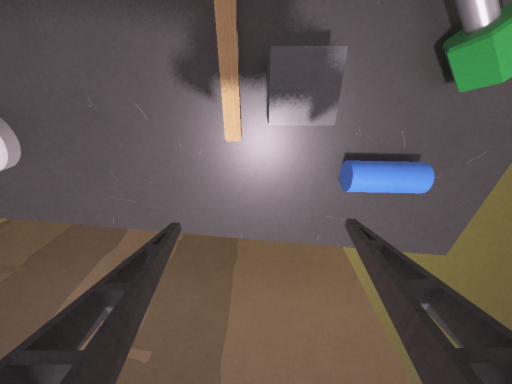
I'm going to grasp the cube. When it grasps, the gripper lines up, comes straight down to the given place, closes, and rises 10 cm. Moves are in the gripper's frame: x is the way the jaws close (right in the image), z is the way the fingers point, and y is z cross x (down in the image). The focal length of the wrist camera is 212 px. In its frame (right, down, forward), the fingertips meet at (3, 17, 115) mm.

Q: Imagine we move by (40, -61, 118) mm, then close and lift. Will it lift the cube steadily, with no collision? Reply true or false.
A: false
